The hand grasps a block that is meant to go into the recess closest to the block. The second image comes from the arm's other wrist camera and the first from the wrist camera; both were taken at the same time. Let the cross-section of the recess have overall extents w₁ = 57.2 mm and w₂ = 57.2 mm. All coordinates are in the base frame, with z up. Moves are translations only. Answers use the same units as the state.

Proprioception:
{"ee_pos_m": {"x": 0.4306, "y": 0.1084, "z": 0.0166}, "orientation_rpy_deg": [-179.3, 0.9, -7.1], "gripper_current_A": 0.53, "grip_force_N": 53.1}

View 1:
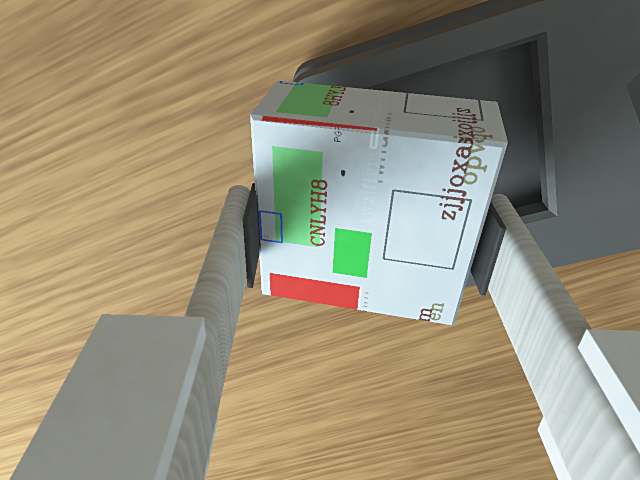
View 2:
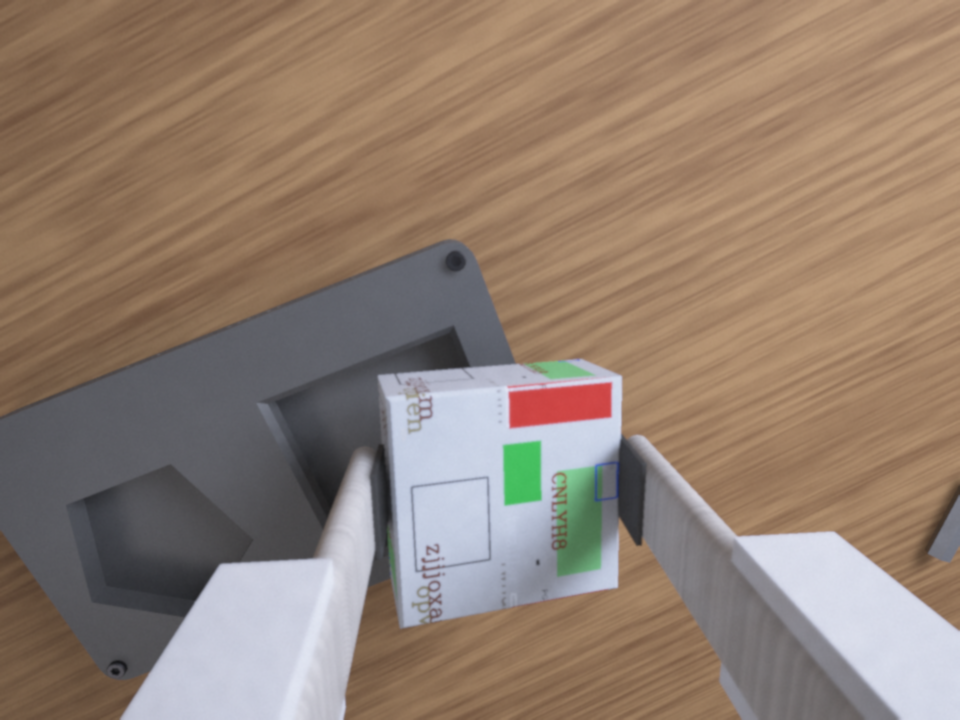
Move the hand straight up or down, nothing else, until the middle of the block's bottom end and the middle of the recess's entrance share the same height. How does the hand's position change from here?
{"x": 0.0000, "y": 0.0000, "z": -0.0143}
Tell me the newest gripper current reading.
0.53 A
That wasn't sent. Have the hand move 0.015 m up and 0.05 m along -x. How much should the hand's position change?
{"x": -0.0500, "y": 0.0000, "z": 0.0150}
